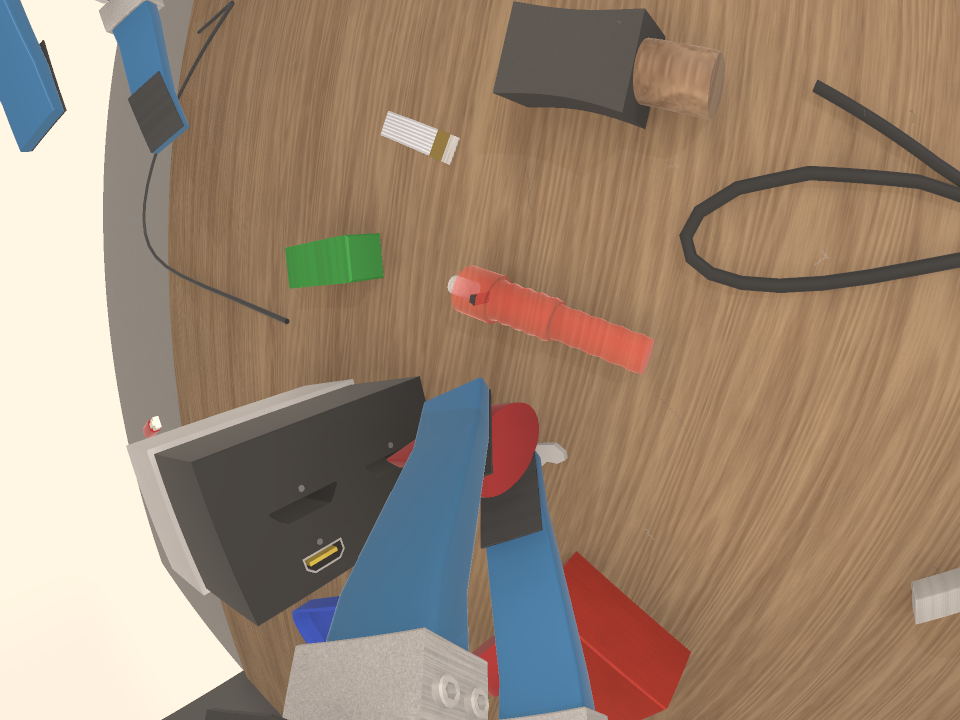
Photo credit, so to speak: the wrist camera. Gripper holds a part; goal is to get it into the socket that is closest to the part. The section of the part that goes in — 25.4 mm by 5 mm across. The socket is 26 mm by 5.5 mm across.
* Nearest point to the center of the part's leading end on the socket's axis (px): (415, 461)
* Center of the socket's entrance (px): (394, 460)
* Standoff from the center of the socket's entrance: 10.3 mm
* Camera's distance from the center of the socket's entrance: 17.1 cm
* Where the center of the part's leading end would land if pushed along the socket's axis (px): (391, 449)

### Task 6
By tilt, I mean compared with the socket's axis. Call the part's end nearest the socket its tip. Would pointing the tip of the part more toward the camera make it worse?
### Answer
Yes

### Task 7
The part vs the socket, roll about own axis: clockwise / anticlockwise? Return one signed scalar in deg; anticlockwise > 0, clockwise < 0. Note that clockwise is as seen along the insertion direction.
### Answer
4.9

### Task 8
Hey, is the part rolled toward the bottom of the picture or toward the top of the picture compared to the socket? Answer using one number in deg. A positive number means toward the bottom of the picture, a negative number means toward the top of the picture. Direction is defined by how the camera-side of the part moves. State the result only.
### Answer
4.9

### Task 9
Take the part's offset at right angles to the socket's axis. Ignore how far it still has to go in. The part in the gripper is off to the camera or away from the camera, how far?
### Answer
To the camera, 1.6 mm.

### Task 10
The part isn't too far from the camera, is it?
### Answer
No, it isn't.
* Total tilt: 3.5°
